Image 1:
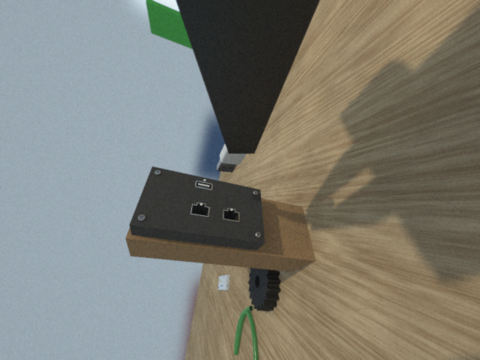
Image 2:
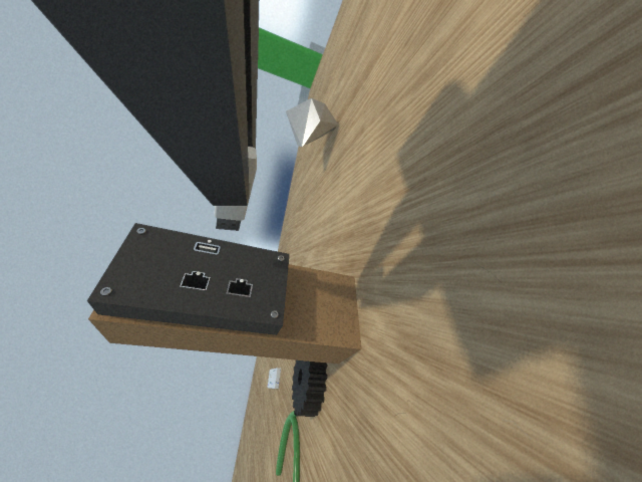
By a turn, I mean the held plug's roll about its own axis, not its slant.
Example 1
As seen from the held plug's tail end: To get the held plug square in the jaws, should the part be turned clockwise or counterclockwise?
Clockwise
